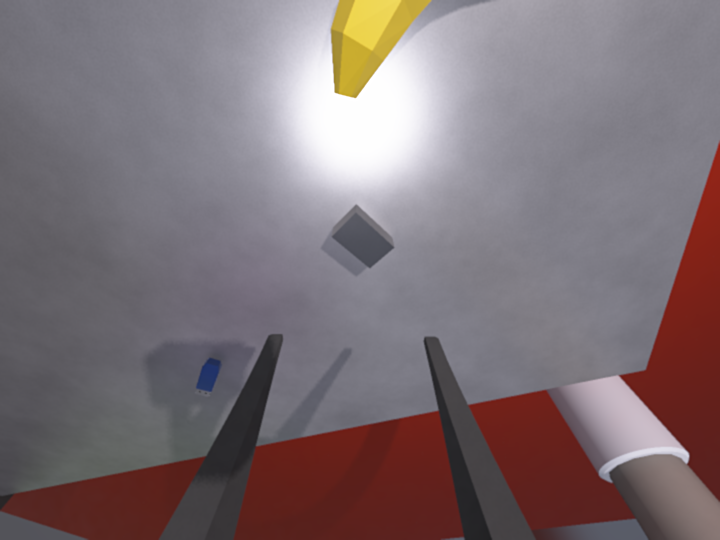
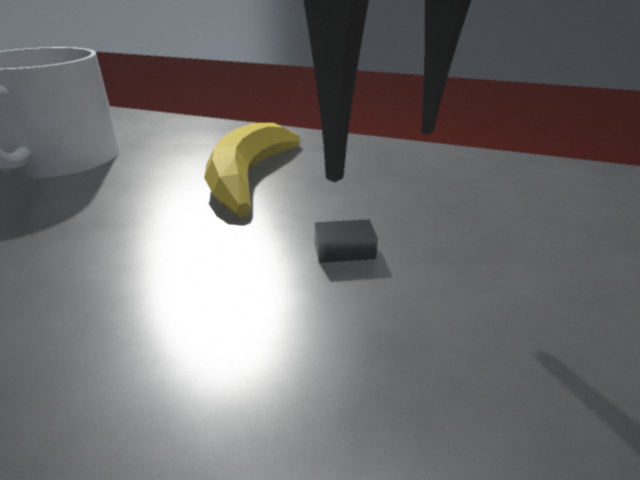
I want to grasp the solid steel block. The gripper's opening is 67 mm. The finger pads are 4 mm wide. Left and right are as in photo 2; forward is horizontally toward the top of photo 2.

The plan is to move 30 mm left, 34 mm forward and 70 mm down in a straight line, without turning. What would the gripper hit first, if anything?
The table
